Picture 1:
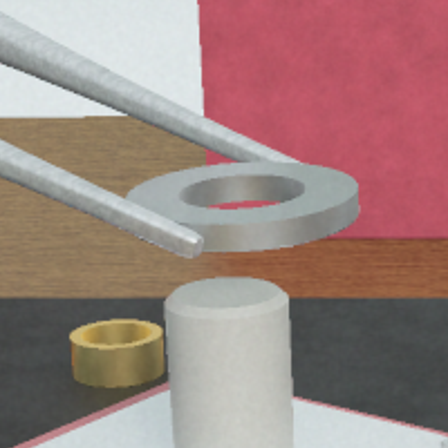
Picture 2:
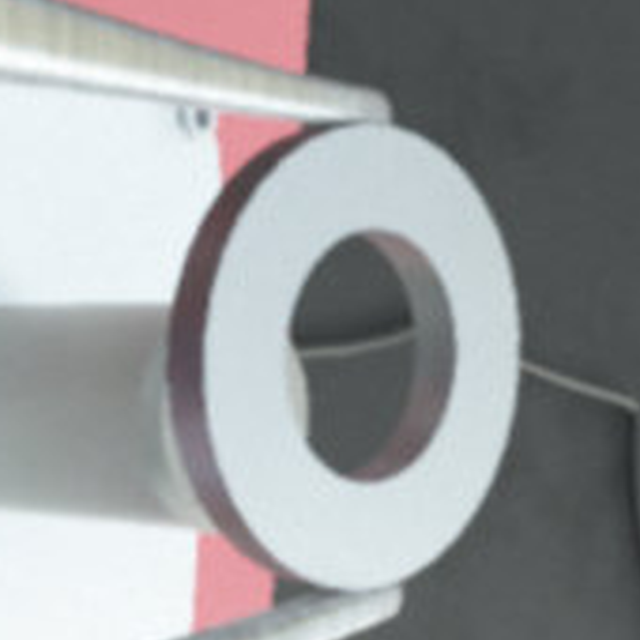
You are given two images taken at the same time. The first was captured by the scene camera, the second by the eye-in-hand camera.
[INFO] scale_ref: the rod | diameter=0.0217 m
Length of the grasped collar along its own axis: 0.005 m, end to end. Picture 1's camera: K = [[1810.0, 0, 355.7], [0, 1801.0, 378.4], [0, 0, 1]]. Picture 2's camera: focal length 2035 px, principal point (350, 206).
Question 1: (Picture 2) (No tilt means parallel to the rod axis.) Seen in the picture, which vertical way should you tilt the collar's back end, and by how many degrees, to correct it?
Up, 2°
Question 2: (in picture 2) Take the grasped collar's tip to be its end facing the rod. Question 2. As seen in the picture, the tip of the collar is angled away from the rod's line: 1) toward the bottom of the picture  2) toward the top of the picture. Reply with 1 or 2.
2
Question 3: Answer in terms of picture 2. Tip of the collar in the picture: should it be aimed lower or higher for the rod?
lower
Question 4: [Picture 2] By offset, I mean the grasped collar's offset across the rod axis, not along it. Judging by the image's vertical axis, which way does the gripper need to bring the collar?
Down
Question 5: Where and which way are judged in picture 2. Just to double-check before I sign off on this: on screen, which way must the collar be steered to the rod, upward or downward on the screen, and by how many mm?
Downward, 6 mm
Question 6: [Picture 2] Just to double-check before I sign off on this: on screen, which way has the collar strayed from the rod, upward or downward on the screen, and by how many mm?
Upward, 6 mm
